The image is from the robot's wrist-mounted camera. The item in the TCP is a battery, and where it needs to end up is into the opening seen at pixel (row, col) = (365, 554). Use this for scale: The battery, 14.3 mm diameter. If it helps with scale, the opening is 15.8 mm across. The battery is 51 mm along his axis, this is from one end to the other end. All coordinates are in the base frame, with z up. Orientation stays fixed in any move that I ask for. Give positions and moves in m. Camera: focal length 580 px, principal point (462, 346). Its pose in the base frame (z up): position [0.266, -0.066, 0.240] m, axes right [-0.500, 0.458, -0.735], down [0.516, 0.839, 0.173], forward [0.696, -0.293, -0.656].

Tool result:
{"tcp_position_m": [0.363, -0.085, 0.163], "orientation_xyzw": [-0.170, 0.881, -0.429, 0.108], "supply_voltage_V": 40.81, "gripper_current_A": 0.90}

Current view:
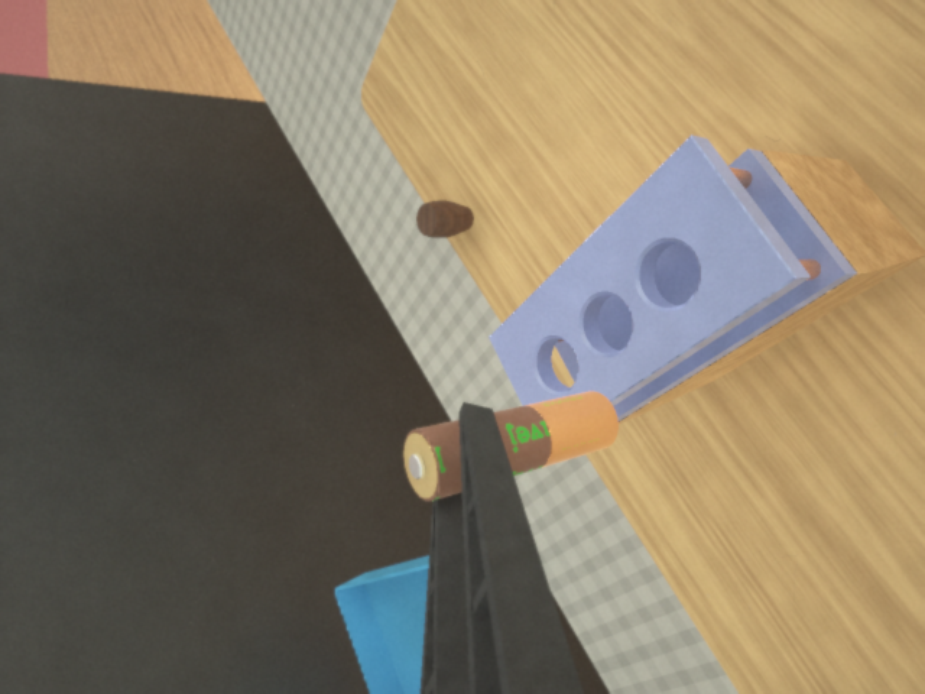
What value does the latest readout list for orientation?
[-0.170, 0.881, -0.429, 0.108]

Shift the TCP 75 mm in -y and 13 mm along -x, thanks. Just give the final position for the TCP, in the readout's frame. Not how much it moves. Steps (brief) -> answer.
Now at [0.363, -0.085, 0.163]
Move by [-0.013, -0.075, 0.000]
x: 0.363 - 0.013 = 0.350
y: -0.085 - 0.075 = -0.160
z: 0.163 + 0.000 = 0.163
Final answer: [0.350, -0.160, 0.163]
